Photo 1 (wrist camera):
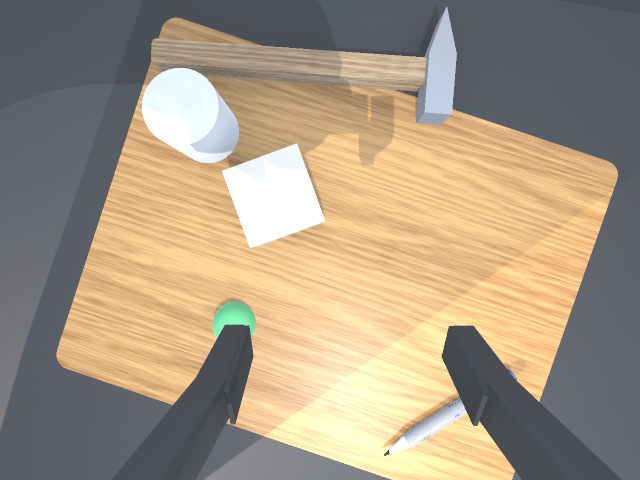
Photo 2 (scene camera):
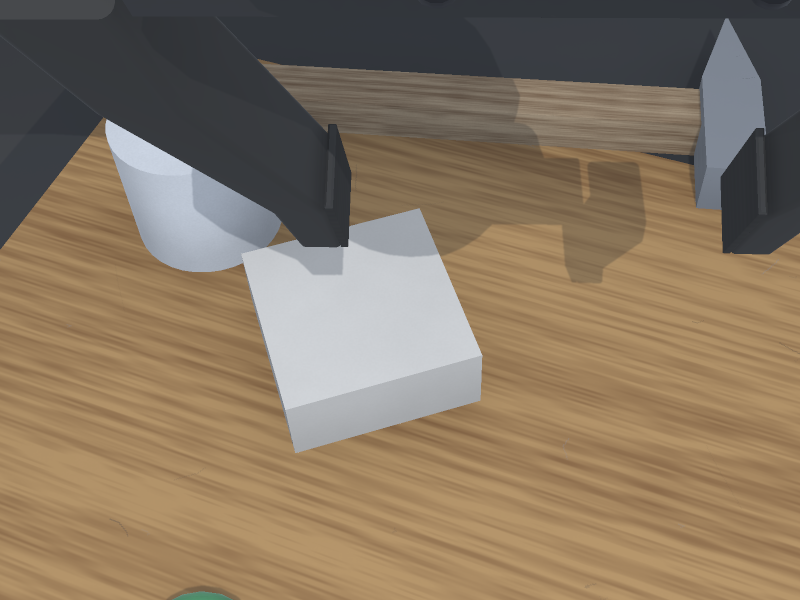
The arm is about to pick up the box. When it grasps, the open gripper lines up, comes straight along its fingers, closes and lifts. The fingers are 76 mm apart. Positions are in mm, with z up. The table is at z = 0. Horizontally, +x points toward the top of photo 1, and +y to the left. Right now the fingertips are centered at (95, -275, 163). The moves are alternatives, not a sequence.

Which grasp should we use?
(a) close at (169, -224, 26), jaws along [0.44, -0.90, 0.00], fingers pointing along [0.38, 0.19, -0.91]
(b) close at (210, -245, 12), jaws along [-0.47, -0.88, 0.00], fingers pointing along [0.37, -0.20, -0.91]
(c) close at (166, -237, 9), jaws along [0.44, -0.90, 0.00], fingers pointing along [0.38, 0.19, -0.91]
(a)

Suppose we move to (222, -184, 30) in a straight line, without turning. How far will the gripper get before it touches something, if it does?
About 171 mm

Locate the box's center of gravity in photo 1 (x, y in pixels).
(276, 197)

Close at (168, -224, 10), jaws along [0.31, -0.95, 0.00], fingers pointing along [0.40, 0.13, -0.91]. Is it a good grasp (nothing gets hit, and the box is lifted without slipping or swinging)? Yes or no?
Yes

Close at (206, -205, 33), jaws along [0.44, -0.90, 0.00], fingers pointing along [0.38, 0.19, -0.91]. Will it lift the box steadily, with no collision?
No.

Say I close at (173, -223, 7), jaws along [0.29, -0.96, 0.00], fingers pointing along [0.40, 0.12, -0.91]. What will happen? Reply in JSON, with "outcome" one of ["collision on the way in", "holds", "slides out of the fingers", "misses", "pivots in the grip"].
{"outcome": "holds"}
